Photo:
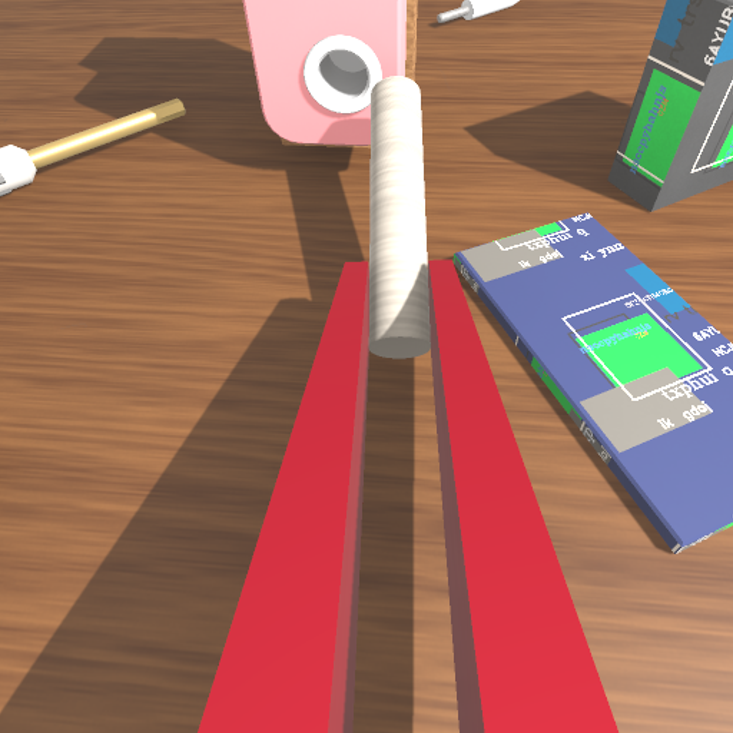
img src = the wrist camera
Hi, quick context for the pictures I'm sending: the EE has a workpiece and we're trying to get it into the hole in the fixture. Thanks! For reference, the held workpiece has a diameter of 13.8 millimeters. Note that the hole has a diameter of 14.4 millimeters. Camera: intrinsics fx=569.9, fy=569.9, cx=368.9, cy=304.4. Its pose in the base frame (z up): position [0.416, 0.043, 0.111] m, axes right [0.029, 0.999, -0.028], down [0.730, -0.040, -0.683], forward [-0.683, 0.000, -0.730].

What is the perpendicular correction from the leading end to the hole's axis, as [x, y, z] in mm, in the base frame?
[-2.1, -15.4, 2.3]

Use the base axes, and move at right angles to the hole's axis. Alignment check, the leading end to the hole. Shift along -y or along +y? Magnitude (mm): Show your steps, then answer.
Move right ≈ -15.7 mm, along [0.13, 0.96, -0.24]
Move to the far side ≈ 1.6 mm, along [-0.03, -0.24, -0.97]
y: -15.7 × 0.96 + 1.6 × -0.24 = -15.5 mm
Answer: -y, 15.5 mm

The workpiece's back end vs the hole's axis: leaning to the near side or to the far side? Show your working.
Leading end at (395, 95)
50 mm back along its center line: (398, 252)
If it were straight, that would be at (378, 205)
The difference has a component of 47.9 px to the far side
At about 3.41 px/mm, that's 47.9 / 3.41 = 14.0 mm
Its back end leans asin(14.0 / 50) = 16° that way, so its leading end points to the near side
Answer: Far side

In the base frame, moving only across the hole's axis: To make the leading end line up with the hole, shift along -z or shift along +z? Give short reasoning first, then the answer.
Move right ≈ -15.7 mm, along [0.13, 0.96, -0.24]
Move to the far side ≈ 1.6 mm, along [-0.03, -0.24, -0.97]
z: -15.7 × -0.24 + 1.6 × -0.97 = 2.2 mm
Answer: +z

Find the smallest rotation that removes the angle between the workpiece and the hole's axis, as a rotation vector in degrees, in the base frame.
[-2, -18, -5]

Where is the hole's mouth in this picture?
(342, 77)

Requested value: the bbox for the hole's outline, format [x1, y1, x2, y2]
[317, 52, 367, 101]

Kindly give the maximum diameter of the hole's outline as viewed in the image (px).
52 px

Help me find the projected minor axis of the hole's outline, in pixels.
47 px

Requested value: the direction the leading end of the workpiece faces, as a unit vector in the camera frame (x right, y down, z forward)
[0.01, -0.91, 0.42]

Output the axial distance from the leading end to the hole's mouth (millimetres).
5.1 mm

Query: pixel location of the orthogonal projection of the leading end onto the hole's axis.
(339, 86)

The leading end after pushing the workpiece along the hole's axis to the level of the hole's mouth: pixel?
(397, 86)
